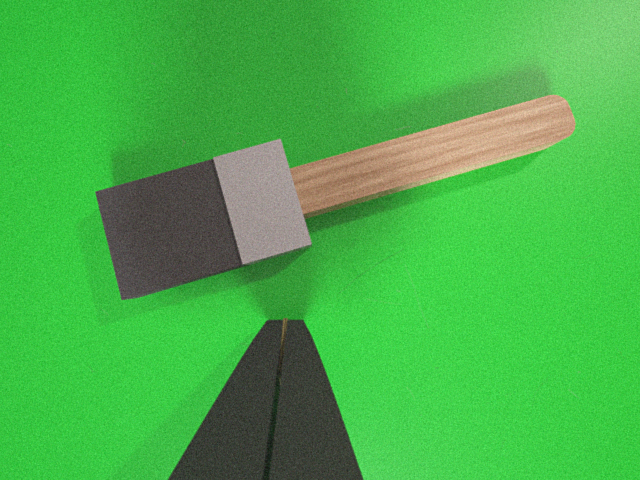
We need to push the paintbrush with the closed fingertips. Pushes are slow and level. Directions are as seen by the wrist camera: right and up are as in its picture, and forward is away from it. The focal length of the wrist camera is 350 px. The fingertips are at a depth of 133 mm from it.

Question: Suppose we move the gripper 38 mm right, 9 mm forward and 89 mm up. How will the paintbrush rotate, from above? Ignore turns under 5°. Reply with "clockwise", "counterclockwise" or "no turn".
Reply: counterclockwise
